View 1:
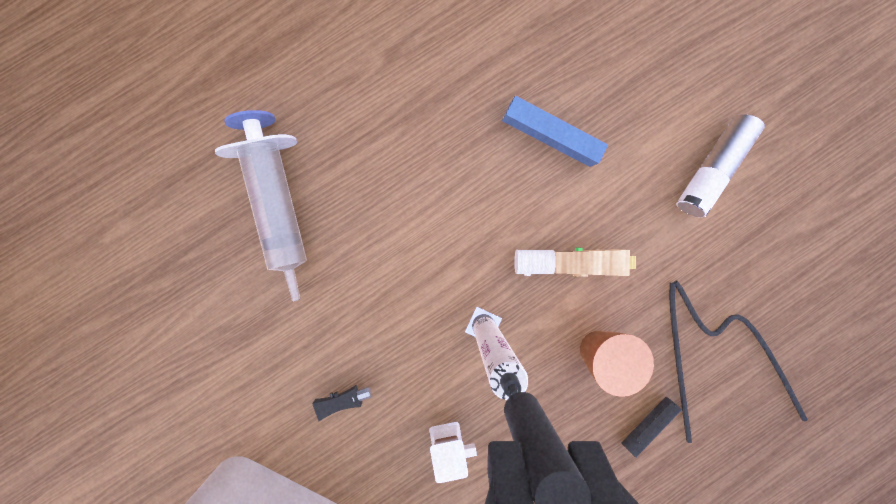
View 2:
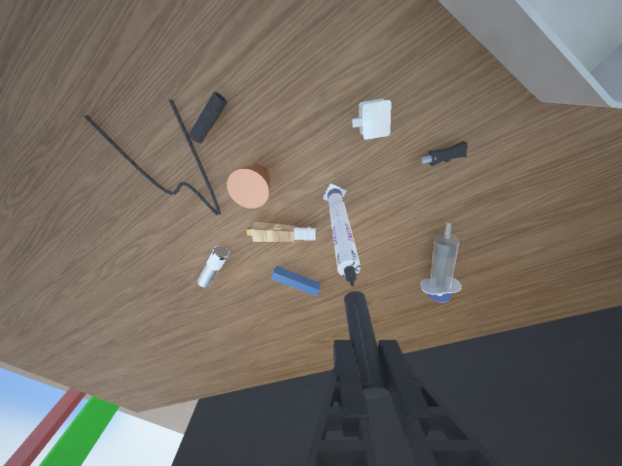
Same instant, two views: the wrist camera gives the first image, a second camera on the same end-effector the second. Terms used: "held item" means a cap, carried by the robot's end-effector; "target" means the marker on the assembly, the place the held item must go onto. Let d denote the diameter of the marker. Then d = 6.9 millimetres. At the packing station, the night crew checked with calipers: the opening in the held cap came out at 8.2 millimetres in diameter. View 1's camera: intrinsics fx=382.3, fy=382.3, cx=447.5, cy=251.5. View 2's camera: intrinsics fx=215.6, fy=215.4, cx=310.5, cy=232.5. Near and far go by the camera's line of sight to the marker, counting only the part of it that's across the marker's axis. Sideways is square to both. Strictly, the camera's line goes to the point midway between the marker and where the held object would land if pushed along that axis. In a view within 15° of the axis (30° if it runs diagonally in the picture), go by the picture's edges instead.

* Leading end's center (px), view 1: (521, 409)
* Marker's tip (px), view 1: (515, 394)
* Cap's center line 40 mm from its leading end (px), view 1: (559, 491)
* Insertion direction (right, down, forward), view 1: [0.00, -0.01, 1.00]
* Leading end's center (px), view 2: (354, 297)
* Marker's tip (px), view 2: (352, 285)
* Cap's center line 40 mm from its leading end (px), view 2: (371, 385)
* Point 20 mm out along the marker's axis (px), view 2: (358, 317)
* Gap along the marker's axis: 9.4 mm
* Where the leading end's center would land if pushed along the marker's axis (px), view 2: (351, 283)
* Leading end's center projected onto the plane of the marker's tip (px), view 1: (516, 397)
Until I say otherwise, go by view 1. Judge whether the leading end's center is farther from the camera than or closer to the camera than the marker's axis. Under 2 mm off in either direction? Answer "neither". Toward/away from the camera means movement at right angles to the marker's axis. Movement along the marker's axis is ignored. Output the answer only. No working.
neither
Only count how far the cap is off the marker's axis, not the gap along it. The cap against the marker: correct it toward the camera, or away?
toward the camera
